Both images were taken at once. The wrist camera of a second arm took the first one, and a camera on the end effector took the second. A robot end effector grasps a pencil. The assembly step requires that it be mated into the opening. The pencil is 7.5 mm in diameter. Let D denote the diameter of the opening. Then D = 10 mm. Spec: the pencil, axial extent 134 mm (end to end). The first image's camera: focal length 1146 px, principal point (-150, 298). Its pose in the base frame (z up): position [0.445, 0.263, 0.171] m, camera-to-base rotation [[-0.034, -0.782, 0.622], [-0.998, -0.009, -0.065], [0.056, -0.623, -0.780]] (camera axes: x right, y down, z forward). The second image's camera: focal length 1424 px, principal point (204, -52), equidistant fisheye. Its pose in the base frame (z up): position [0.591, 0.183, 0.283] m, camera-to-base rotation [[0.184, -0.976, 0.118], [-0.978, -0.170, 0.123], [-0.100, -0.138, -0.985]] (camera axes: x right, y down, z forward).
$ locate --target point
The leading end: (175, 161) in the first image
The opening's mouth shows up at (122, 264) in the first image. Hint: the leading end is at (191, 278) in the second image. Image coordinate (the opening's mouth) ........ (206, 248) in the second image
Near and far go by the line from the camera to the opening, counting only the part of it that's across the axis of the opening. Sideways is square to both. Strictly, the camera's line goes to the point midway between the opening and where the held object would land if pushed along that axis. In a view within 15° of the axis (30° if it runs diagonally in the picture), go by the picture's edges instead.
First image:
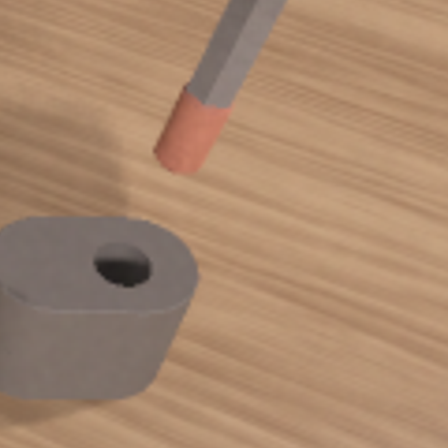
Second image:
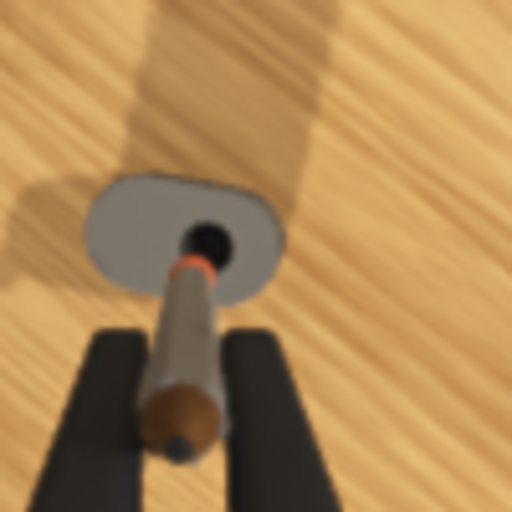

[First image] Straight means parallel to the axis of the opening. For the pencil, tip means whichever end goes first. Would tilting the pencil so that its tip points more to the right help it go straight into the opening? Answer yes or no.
yes

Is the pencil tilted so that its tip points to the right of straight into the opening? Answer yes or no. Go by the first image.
no

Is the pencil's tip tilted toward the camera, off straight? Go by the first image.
Yes.

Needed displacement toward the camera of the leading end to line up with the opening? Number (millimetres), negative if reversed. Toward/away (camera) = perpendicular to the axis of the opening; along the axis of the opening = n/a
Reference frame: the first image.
-2.3

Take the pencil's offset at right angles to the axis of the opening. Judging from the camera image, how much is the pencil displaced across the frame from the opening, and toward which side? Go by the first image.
2.0 mm toward the right

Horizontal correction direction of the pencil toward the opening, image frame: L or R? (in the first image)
L

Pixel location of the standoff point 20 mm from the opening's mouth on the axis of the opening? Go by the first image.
(153, 180)

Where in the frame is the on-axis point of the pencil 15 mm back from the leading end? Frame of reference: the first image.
(215, 83)

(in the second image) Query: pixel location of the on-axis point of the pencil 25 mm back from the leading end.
(190, 295)

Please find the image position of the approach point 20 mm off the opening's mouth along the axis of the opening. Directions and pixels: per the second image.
(195, 257)

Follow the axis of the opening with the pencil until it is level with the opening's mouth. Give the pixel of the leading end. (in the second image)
(208, 265)

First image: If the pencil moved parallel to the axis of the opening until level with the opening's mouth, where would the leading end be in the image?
(130, 277)
